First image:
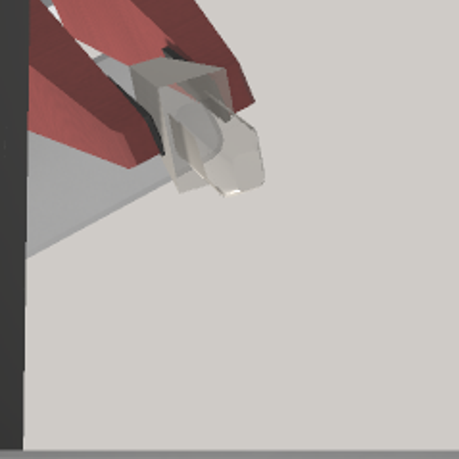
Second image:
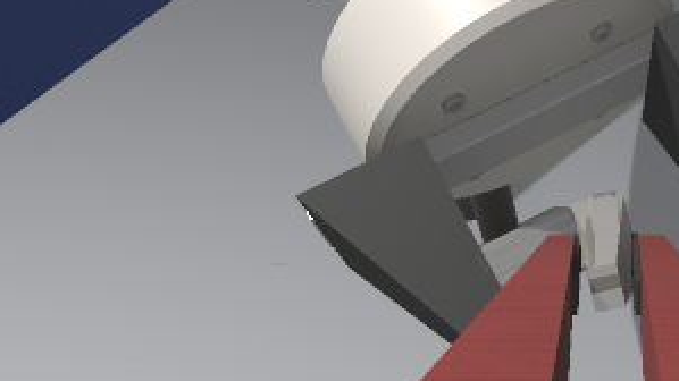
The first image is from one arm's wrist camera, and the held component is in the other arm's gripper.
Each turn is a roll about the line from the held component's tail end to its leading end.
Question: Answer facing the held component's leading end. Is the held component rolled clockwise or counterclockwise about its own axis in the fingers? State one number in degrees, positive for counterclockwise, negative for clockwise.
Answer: -12
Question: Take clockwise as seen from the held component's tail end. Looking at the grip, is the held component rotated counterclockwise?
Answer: yes
